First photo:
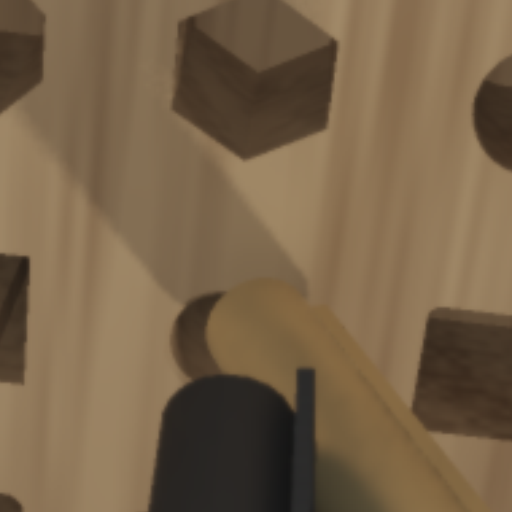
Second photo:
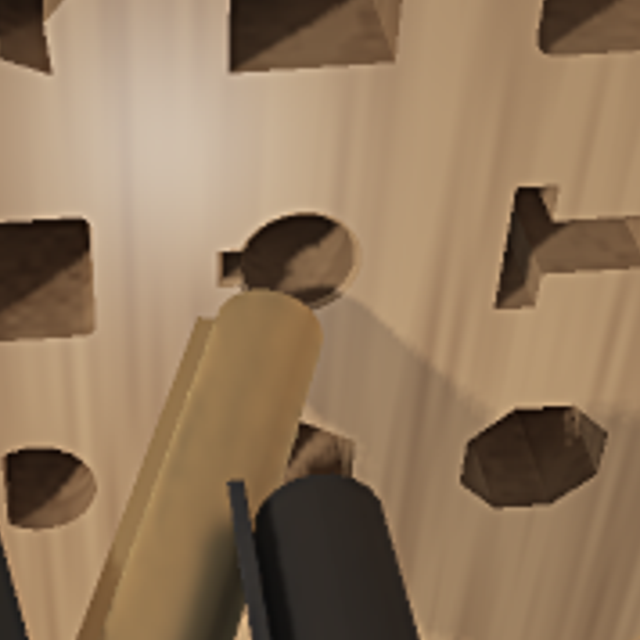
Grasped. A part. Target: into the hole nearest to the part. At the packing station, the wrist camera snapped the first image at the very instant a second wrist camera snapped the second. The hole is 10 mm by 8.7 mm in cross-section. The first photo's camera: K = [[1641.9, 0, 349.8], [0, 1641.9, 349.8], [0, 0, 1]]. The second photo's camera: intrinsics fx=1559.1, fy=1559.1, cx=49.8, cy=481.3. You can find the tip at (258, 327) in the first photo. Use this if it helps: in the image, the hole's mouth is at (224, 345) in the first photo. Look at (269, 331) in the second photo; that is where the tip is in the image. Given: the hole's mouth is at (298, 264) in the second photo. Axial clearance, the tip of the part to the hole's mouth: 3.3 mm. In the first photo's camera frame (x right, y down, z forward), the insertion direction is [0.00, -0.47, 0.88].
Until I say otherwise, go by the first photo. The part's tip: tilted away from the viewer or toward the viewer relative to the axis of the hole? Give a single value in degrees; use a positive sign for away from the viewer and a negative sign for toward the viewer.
3.2

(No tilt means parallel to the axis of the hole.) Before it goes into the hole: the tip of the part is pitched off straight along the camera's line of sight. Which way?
Away from the lens

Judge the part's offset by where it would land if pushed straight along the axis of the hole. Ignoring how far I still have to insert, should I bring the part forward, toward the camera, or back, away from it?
I should bring it back.

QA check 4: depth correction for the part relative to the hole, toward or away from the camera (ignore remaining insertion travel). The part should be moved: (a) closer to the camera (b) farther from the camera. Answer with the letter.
b

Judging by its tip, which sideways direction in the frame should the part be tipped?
Right

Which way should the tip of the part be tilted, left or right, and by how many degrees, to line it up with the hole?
Right, 19.6 degrees

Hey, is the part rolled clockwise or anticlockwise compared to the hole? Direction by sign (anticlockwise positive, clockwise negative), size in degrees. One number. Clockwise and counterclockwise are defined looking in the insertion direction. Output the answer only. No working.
7.6

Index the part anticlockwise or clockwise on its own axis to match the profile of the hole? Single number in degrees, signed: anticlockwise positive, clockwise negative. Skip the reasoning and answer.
-7.6
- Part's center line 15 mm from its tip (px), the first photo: (322, 419)
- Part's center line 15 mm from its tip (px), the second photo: (222, 473)
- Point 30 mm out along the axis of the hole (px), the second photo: (366, 557)
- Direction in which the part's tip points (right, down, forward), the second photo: [0.31, -0.72, 0.62]
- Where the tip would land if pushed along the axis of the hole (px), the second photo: (263, 304)
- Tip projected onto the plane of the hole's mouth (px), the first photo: (260, 308)
